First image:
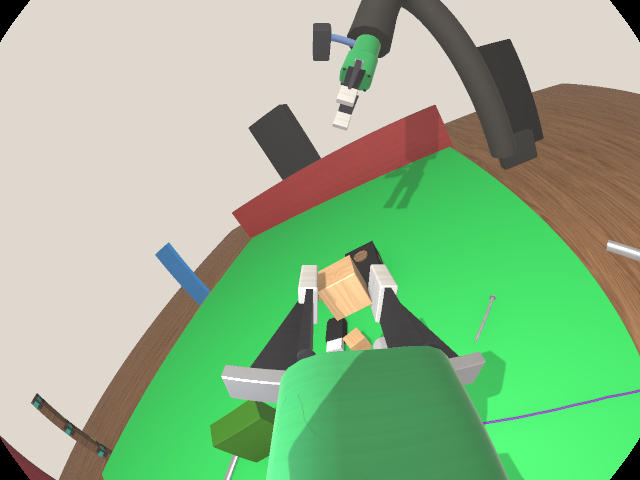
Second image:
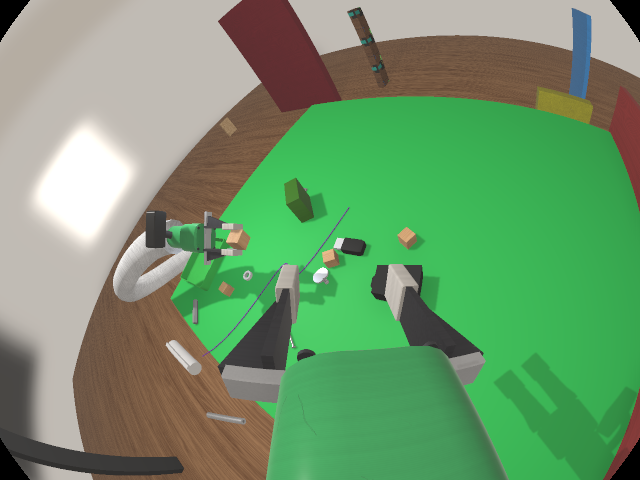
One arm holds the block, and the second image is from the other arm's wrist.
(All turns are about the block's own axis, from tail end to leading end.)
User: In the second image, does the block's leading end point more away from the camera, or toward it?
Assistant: toward
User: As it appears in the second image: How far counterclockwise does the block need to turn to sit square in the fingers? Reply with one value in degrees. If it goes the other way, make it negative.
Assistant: 31
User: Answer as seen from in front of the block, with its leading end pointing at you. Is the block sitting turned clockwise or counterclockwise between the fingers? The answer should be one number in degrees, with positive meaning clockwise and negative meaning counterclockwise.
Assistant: 31
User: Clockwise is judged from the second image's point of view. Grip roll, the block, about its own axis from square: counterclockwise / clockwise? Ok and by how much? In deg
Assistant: clockwise, 31°
